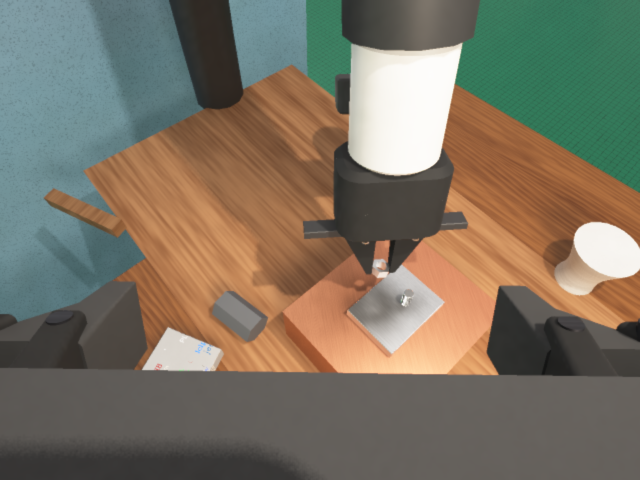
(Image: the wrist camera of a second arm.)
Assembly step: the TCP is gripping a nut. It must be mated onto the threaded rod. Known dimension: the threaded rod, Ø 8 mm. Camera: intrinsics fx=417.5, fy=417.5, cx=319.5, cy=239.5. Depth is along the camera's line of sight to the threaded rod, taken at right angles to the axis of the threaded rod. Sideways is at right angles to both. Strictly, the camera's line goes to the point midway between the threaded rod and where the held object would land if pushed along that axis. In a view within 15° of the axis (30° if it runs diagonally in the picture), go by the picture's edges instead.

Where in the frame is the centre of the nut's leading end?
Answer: [378, 271]
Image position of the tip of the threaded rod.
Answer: [409, 293]
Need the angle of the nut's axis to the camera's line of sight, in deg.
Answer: 44 deg
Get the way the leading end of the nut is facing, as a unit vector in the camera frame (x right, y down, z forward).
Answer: [-0.18, 0.69, 0.70]
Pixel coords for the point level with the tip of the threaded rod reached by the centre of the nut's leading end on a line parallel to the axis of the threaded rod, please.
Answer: [376, 278]
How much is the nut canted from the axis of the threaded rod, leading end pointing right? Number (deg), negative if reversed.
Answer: -5
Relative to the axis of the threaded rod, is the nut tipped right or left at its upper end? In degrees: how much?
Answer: right, 5 deg
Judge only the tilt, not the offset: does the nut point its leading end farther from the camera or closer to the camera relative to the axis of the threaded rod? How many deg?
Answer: Can't tell exactly from this view: probably between 23 deg closer and 6 deg farther. A closer look or another angle would help.
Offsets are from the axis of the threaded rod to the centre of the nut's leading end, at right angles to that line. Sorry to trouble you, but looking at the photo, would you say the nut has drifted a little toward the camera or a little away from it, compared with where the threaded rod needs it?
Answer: away
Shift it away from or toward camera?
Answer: Toward
